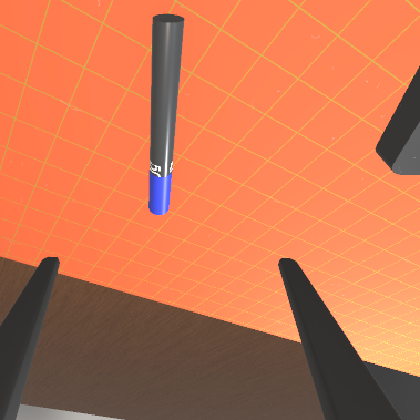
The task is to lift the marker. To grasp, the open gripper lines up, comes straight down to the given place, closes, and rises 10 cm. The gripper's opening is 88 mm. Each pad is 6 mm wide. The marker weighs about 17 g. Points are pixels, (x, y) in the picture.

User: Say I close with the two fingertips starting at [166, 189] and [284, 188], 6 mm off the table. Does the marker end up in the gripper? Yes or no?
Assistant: No
